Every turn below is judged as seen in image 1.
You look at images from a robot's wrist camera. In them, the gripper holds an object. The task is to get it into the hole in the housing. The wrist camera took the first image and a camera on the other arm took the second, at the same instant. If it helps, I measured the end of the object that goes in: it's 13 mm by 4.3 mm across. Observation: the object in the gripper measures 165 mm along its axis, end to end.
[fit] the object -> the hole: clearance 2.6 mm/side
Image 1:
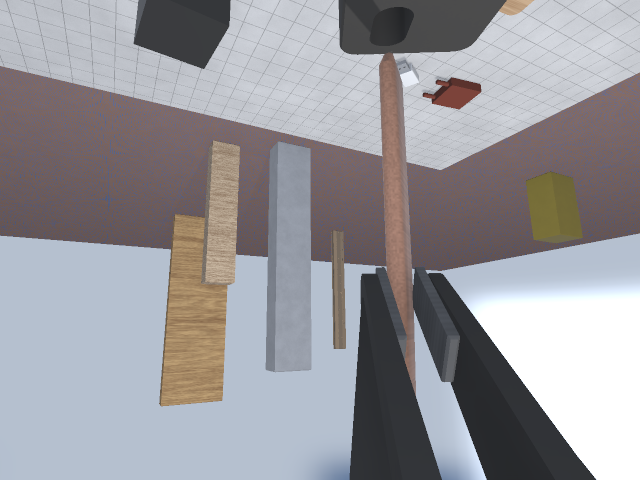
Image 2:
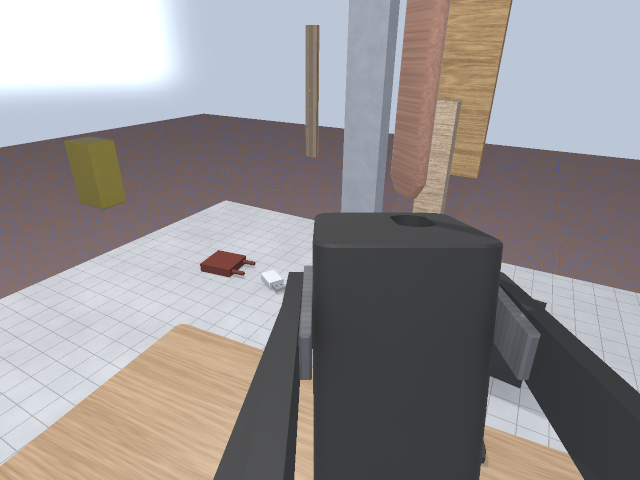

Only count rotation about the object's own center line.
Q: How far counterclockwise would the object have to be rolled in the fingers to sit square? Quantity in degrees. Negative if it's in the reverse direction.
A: -21

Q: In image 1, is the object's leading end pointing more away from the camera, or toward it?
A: away

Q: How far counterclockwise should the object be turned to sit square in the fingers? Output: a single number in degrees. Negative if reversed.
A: -21
